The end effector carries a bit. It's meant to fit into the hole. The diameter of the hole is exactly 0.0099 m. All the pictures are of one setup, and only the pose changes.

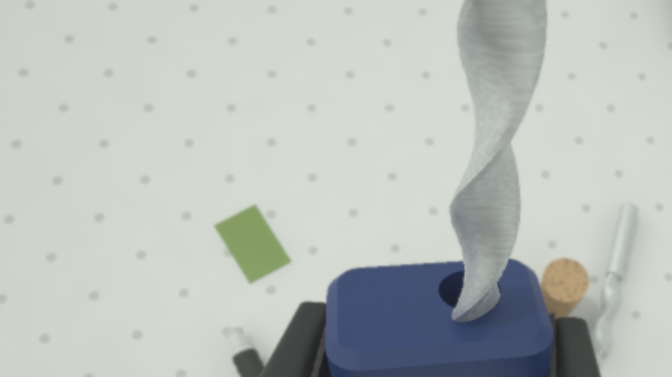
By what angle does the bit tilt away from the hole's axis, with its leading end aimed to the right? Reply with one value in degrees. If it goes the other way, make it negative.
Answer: -3

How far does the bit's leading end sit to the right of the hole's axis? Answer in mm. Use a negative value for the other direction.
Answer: 1.0
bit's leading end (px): (476, 305)

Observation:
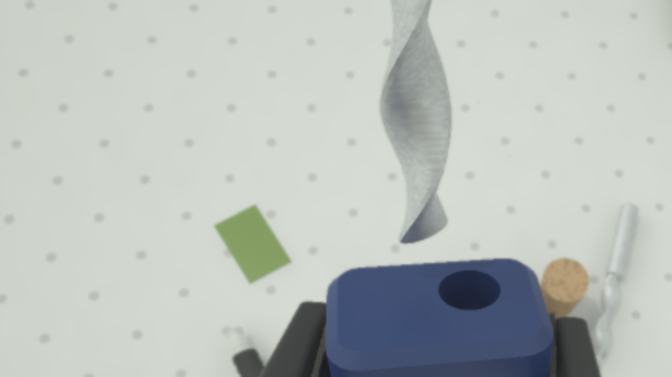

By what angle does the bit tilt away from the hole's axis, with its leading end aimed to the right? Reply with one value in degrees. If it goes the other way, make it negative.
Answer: 0

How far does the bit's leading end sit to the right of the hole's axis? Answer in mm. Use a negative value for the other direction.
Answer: -6.9
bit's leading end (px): (423, 229)
